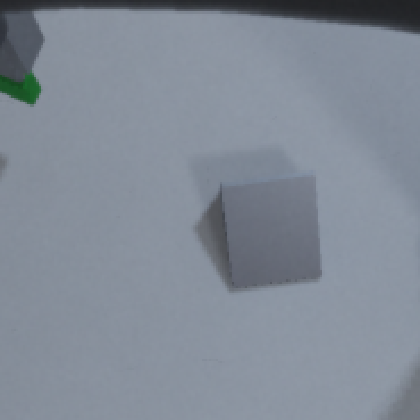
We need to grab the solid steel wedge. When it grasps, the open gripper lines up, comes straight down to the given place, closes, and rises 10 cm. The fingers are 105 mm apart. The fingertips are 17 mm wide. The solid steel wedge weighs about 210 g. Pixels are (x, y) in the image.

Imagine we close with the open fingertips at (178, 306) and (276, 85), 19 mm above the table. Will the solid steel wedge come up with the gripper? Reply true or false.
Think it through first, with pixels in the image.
Way in: clear.
The fingers overlap it by 7 mm from their tips.
They meet a corner or a slope.
That's too steep for friction to hold.
Answer: false
